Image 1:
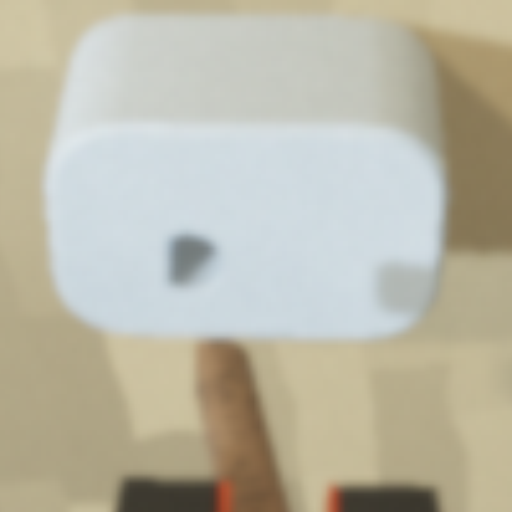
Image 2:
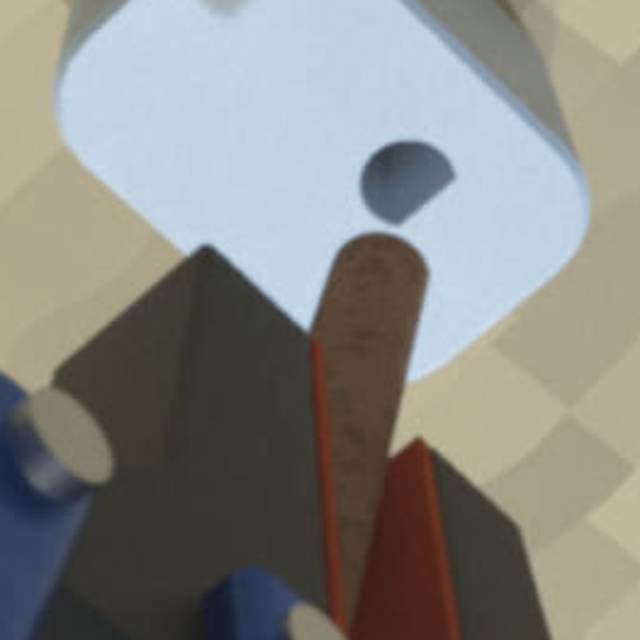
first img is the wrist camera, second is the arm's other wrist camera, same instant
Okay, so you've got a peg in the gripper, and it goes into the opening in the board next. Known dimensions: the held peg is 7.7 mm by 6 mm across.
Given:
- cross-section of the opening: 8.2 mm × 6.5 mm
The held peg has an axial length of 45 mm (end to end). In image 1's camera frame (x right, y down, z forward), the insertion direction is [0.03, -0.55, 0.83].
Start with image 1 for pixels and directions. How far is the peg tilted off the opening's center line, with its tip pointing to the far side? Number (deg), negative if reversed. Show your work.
Tip at (214, 366)
20 mm back along its center line: (244, 491)
If it were straight, that would be at (204, 504)
The difference has a component of 13.2 px to the near side
At about 7.05 px/mm, that's 13.2 / 7.05 = 1.9 mm
Its tail end leans asin(1.9 / 20) = 5° that way, so its tip points to the far side
So: 5
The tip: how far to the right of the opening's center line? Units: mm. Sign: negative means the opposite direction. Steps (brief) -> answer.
Tip at (214, 366), opening at (189, 263)
Gap along the axis ≈ 18.8 mm
Pushed straight in, it lands at (223, 255)
Its miss has a component of 33.4 px right
Scale that way ≈ 8.75 px/mm
Offset = 33.4 / 8.75 = 3.8 mm
So: 3.8
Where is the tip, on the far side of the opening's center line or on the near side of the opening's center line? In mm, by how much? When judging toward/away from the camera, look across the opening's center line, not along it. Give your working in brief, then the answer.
Image 1: tip at (214, 366), opening at (189, 263)
Image 2: tip at (380, 278), opening at (407, 183)
Let g be the gap along the axis, d the offset away from image 1's camera, and s the offset to the right in image 1
s ≈ 3.8 mm
In image 1 it looks 10.6 mm out along the axis: 0.63 g + 0.78 d - 0.01 s = 10.6
In image 2 it looks 6.7 mm out along the axis: 0.47 g - 0.43 d - 0.77 s = 6.7
Solving: g = 19.0 mm, d = -1.7 mm
So: near side, 1.7 mm
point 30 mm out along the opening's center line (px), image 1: (170, 447)
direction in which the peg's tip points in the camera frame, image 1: [-0.16, -0.48, 0.86]
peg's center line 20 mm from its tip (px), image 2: (342, 411)
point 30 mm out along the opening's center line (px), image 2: (440, 385)
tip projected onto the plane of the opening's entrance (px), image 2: (365, 162)
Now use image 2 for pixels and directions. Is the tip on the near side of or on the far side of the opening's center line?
near side
